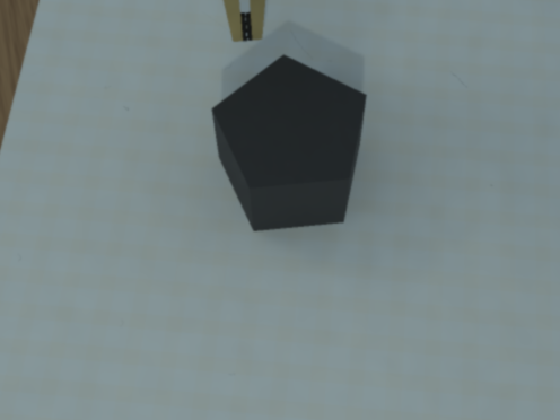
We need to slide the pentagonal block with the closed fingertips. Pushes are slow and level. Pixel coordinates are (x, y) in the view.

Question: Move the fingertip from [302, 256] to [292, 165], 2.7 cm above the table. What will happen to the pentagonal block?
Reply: It slides along with almost no turn.
